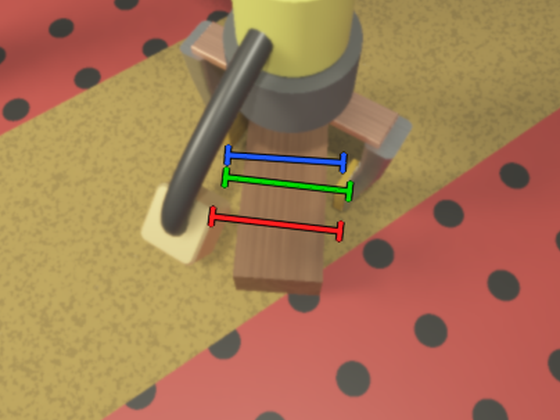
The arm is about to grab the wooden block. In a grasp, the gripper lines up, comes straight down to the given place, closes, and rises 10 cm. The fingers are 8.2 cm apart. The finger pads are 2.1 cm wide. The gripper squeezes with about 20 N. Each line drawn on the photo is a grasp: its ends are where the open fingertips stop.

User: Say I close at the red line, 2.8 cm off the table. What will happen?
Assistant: It's held firmly, and lifts cleanly.
